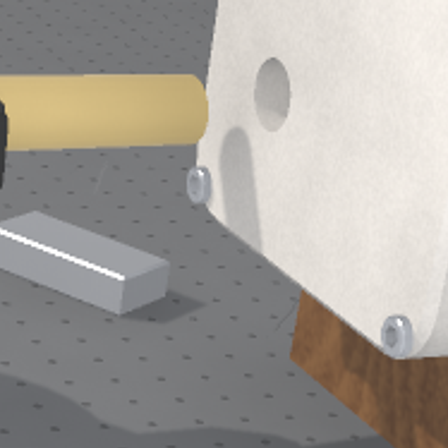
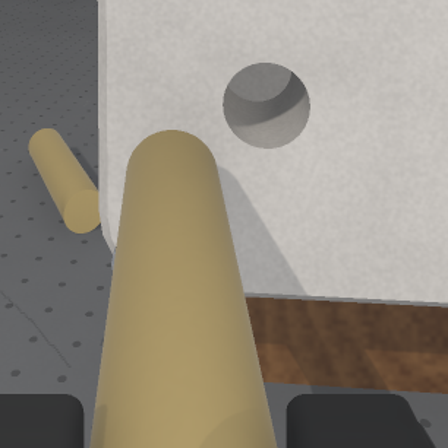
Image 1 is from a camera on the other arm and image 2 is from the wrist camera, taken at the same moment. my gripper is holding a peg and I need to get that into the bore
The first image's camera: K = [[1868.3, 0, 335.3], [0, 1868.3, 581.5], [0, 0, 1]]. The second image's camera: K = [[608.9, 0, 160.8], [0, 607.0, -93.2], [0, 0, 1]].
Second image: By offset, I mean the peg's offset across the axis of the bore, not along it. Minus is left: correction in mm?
12.4 mm

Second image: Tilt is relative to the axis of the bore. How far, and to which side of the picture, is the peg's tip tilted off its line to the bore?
5.3° to the left

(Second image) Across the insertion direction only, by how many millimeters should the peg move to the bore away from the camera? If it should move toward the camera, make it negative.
-6.4 mm

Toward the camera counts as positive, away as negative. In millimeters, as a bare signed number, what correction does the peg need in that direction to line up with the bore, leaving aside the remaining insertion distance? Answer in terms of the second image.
6.4

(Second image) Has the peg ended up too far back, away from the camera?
Yes
